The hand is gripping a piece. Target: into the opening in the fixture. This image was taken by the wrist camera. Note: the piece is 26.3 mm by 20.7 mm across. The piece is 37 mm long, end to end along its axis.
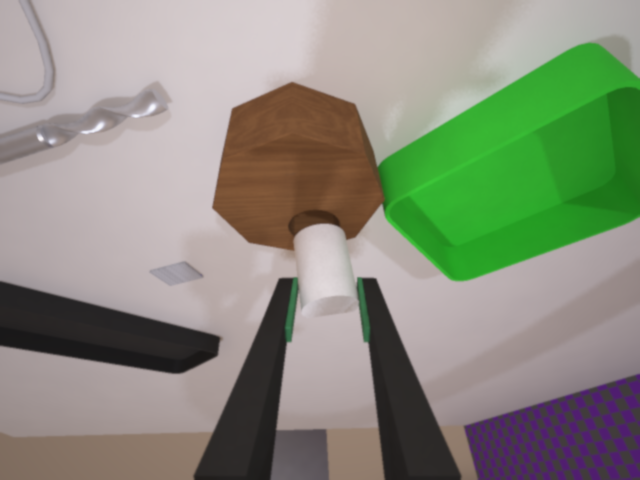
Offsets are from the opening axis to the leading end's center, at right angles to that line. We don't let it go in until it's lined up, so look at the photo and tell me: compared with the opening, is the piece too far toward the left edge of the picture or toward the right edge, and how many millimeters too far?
Toward the right edge, 2.3 mm
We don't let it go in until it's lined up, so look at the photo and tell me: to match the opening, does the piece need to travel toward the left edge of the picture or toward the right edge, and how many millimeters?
Toward the left edge, 2.3 mm
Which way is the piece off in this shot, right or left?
It's off to the right.
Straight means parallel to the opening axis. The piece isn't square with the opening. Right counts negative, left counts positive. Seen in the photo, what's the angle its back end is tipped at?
-5°
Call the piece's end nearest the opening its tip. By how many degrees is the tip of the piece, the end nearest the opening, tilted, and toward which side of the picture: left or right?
5° to the left
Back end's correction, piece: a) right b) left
b
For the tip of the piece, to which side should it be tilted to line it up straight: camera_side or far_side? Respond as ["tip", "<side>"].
["tip", "far_side"]
